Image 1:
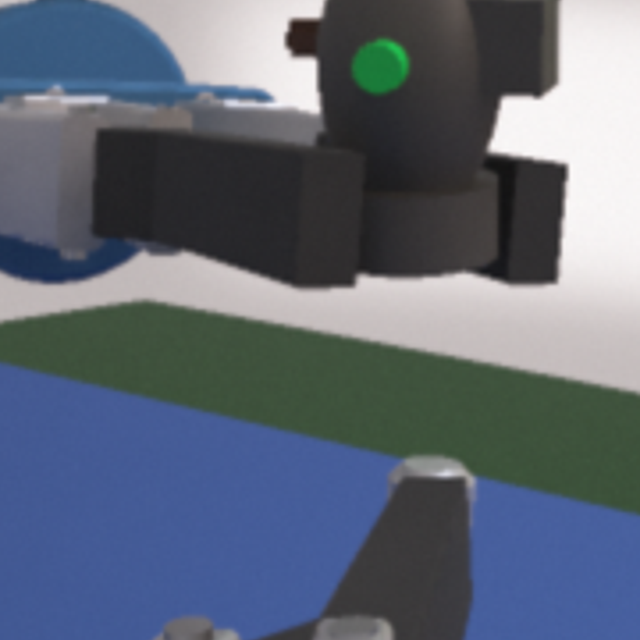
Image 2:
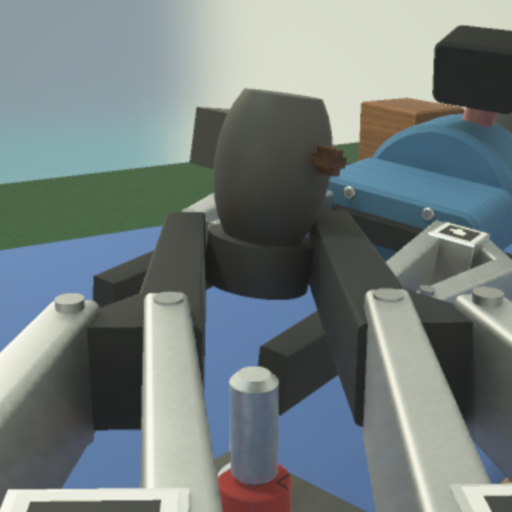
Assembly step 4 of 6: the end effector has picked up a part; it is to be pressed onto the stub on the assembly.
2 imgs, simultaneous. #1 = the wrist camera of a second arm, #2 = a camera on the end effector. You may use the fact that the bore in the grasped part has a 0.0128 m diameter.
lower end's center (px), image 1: (412, 256)
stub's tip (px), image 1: (432, 464)
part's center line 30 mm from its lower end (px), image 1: (409, 38)
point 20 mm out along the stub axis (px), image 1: (442, 318)
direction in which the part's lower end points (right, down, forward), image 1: [-0.02, 0.91, 0.42]
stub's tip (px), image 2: (254, 373)
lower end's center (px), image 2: (254, 283)
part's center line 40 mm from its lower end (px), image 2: (282, 101)
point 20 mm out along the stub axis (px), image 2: (254, 296)
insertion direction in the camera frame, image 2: [0.02, 0.96, 0.29]
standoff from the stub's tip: 27 mm
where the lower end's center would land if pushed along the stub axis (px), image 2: (254, 393)
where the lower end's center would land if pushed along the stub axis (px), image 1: (400, 446)

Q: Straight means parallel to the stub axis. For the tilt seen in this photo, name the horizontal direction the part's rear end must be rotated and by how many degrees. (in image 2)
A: Left, 8°

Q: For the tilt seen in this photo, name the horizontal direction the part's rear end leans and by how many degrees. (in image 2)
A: Right, 8°

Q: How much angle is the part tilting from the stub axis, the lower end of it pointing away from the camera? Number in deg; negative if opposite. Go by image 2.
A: -5

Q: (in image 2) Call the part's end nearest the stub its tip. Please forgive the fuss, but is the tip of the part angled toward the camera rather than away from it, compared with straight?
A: Yes

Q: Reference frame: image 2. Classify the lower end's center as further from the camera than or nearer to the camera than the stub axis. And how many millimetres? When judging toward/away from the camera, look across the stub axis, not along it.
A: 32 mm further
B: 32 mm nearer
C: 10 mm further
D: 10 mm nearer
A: D

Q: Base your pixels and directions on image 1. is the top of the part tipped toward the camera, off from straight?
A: yes

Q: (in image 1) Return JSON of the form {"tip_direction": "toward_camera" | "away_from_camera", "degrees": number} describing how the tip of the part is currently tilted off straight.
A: {"tip_direction": "away_from_camera", "degrees": 8}

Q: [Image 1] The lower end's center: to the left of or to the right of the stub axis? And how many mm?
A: left, 5 mm

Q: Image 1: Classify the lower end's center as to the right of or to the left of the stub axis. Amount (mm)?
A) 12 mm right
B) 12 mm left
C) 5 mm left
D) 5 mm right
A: C

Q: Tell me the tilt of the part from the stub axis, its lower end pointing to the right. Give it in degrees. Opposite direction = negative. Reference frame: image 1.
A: 5

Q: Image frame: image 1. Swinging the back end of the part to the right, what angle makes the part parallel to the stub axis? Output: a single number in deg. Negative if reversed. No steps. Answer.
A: 5
